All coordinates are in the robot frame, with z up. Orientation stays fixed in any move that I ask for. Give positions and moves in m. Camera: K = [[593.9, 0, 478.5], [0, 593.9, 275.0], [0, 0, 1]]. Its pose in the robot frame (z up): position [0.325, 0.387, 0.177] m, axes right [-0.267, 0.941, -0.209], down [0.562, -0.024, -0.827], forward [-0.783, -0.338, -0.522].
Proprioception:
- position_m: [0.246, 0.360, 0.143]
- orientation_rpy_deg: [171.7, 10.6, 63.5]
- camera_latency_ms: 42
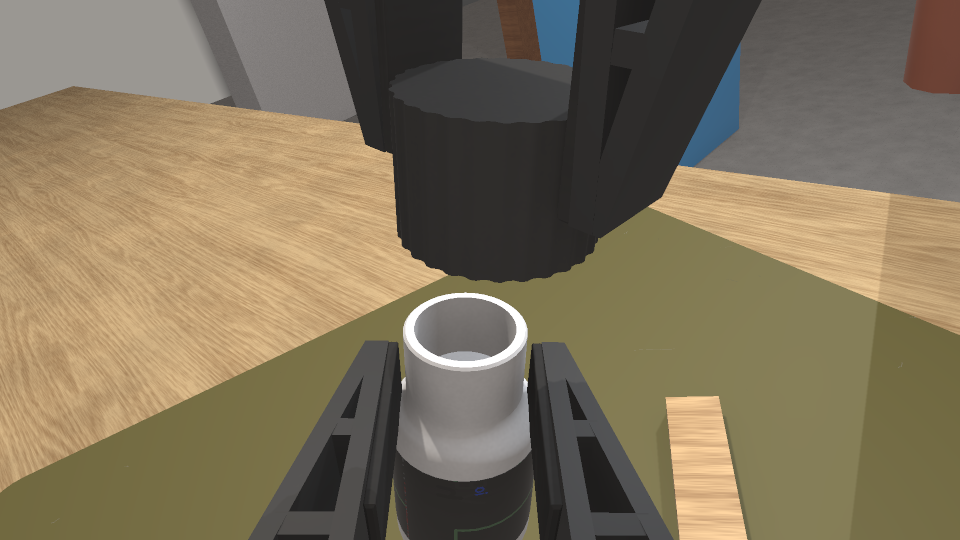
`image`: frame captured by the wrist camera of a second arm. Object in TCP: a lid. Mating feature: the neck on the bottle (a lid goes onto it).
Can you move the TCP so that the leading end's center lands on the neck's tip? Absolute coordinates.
[0.240, 0.347, 0.118]
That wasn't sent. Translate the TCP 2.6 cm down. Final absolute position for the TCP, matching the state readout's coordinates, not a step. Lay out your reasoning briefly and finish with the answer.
Now at [0.246, 0.360, 0.143]
Move by [0.000, 0.000, -0.026]
x: 0.246 + 0.000 = 0.246
y: 0.360 + 0.000 = 0.360
z: 0.143 - 0.026 = 0.117
Answer: [0.246, 0.360, 0.117]
